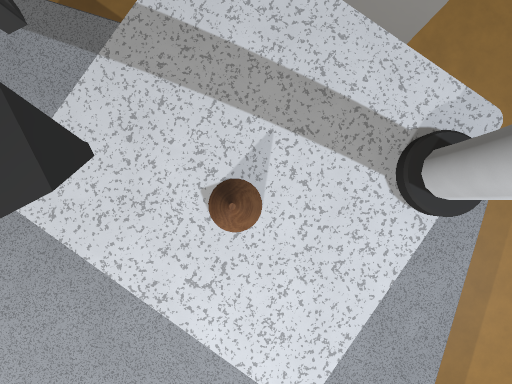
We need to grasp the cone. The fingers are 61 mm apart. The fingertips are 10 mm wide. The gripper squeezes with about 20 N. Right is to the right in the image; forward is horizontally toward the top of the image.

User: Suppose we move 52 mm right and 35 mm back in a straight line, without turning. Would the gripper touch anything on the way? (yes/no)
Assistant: no
